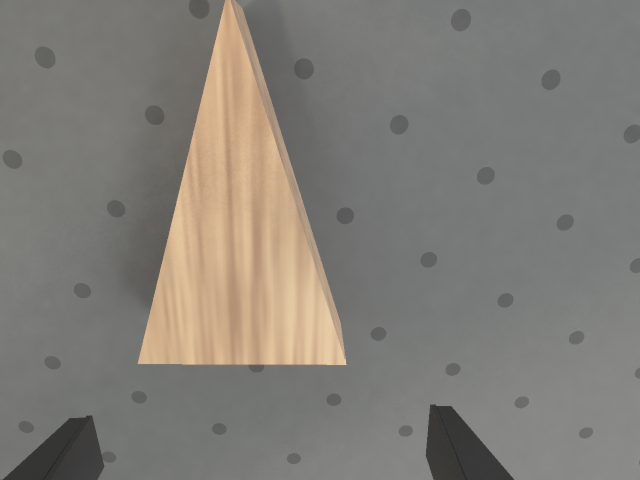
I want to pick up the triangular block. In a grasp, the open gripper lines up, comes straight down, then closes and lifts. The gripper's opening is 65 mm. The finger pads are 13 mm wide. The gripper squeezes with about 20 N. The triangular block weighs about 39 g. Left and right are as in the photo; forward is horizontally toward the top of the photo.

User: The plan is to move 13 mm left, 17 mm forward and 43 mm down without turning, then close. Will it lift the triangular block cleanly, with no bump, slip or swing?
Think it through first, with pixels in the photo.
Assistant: Open fingertips: (109, 273) and (345, 267)
Their height above the table: 18 mm
Way in: clear.
The fingers overlap it by 5 mm from their tips.
Width at the pads: 46 mm
Once gripped, the pads press on it about 20° from head-on.
Weight: about 39 g
Center of mass: (244, 247), 5 mm horizontally from the middle of where it's gripped
The pads can hold that.
Answer: Yes

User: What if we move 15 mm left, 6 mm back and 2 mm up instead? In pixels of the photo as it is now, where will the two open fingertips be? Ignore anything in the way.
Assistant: (25, 472) and (355, 460)

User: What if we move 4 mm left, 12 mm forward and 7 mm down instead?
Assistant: (83, 367) and (405, 358)

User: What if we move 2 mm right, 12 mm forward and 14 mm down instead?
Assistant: (130, 348) and (426, 340)

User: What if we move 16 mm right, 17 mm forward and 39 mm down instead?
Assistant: (212, 276) and (452, 270)
